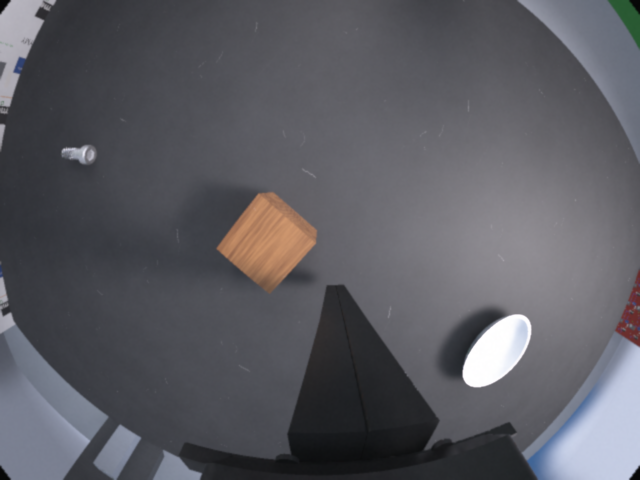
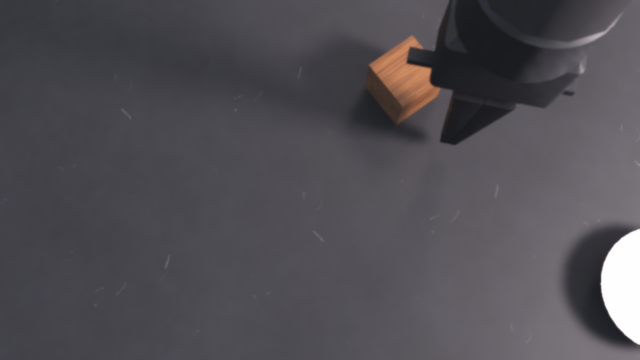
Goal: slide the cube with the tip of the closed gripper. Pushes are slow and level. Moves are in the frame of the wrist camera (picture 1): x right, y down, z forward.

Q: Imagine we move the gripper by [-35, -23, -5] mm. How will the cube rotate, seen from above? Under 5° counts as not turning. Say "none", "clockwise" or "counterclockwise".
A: clockwise

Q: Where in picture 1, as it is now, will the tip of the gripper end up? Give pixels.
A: [282, 256]
